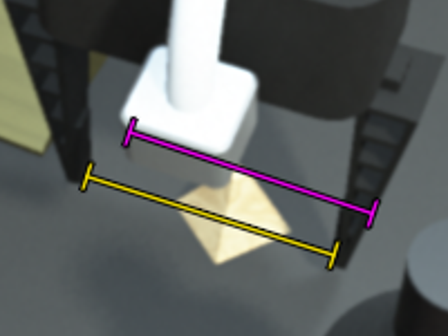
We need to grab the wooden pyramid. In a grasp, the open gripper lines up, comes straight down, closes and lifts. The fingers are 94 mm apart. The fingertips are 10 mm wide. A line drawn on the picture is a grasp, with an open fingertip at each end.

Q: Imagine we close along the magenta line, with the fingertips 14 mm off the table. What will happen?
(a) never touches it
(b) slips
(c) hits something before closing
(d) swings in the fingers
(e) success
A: b
